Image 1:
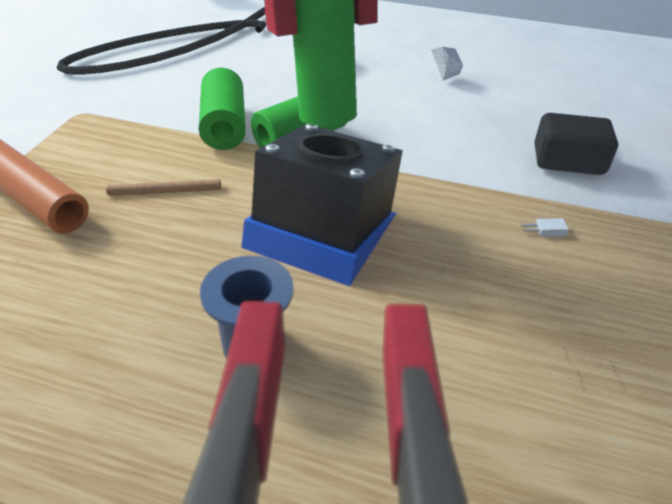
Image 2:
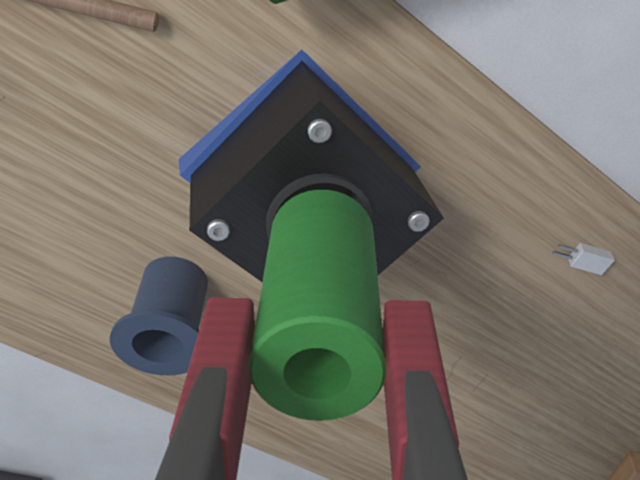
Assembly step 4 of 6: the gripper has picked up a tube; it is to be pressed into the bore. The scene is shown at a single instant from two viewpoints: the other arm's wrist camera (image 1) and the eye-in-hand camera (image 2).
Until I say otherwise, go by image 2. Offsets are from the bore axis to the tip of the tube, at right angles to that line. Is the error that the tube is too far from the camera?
No
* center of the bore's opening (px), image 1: (331,145)
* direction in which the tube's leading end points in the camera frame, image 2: [0.02, -0.51, 0.86]
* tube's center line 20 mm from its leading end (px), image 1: (325,70)
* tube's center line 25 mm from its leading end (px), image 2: (320,293)
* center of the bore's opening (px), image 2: (320,225)
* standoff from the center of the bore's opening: 12 mm
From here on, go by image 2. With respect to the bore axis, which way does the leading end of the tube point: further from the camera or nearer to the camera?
further
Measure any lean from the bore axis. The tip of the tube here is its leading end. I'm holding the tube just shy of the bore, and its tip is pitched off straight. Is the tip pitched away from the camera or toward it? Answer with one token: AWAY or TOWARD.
AWAY
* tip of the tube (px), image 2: (322,235)
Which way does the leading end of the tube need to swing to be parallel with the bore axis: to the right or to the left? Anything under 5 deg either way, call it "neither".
left
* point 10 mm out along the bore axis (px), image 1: (334,124)
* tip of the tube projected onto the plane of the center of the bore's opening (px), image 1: (325,141)
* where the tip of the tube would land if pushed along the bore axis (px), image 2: (315,211)
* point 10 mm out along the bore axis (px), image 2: (326,245)
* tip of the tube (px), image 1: (328,115)
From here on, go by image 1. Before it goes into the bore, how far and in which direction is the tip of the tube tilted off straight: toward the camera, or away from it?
3° away from the camera
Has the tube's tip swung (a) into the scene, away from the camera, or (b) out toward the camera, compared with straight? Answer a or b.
a
